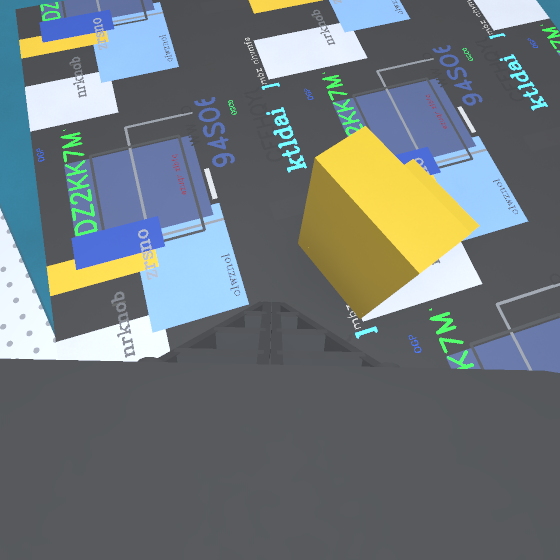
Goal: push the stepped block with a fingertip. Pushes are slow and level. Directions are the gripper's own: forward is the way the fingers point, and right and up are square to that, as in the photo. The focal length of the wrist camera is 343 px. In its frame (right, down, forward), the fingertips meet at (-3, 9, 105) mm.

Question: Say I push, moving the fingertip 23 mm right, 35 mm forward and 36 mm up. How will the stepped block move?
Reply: It slides, and turns clockwise by about 15° (seen from above).

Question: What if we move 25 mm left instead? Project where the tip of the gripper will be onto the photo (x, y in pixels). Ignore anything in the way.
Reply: (188, 307)

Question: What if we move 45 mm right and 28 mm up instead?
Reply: (437, 226)

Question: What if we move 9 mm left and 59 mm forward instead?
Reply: (254, 242)

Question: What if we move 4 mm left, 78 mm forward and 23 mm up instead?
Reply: (267, 183)

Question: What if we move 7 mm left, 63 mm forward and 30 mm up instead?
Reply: (258, 171)

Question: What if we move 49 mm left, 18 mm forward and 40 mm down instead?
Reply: (148, 369)

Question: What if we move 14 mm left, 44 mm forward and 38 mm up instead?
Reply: (238, 158)

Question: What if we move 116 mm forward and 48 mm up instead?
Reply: (276, 124)
